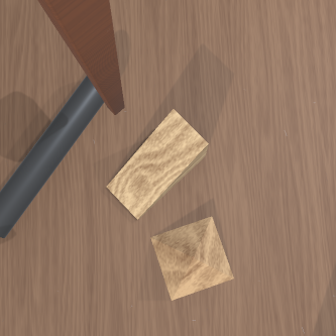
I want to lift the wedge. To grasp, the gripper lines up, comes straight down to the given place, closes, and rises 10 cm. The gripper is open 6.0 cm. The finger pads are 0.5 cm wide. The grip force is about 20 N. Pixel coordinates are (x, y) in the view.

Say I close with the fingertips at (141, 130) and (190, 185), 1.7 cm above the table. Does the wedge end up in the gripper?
Yes.
